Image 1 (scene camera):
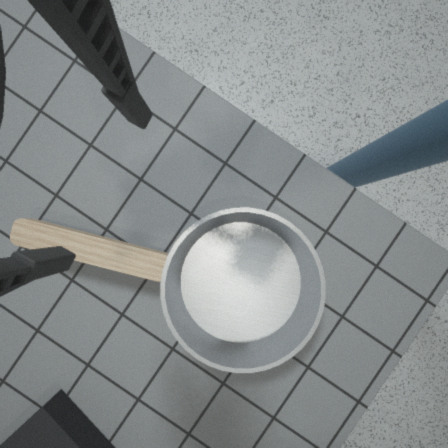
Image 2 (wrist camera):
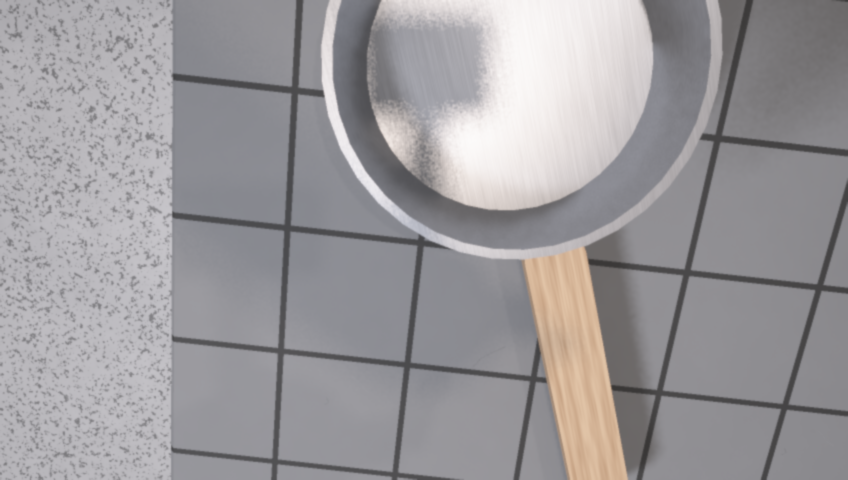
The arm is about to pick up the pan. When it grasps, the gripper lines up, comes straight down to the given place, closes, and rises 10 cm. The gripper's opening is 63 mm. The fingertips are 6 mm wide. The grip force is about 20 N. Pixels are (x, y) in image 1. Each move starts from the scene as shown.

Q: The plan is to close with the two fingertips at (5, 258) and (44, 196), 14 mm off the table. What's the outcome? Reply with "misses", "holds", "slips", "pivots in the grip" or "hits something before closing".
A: slips

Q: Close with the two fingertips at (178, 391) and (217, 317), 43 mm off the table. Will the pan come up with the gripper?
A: No.
